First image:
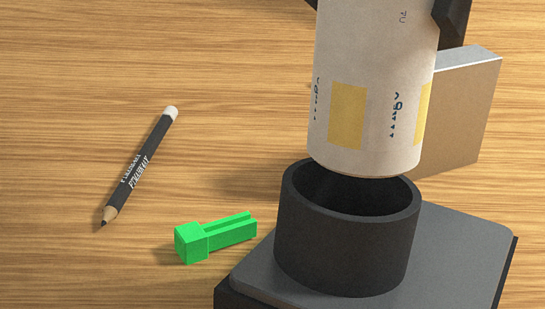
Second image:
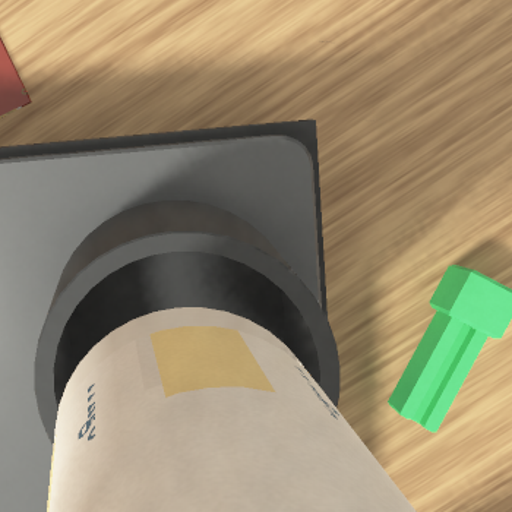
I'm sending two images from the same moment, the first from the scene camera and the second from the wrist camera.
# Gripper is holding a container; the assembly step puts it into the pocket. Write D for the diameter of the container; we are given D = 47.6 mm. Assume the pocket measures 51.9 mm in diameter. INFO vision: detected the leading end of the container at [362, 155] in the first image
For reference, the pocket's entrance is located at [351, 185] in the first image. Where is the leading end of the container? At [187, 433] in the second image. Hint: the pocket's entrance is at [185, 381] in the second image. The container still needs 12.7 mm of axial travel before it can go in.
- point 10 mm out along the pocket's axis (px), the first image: [355, 164]
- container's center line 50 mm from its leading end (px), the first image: [375, 39]
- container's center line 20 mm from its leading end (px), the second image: [204, 491]
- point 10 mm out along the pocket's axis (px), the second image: [189, 402]
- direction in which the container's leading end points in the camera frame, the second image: [0.00, -0.10, 0.99]
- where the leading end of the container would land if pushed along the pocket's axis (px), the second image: [182, 402]
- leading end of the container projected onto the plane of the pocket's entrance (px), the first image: [357, 182]
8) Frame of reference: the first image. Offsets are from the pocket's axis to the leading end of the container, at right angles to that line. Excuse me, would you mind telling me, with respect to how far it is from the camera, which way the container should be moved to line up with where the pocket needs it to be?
Nearer the camera
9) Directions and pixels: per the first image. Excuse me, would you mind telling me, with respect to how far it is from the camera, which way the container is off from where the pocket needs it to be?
Too far from the camera
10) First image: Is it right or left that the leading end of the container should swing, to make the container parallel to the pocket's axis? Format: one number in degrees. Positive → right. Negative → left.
-3
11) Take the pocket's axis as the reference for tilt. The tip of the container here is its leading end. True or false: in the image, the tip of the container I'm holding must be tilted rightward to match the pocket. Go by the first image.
False
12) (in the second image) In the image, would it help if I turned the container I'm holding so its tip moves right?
Yes
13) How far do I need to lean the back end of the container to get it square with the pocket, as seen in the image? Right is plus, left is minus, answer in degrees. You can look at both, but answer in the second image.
-3°
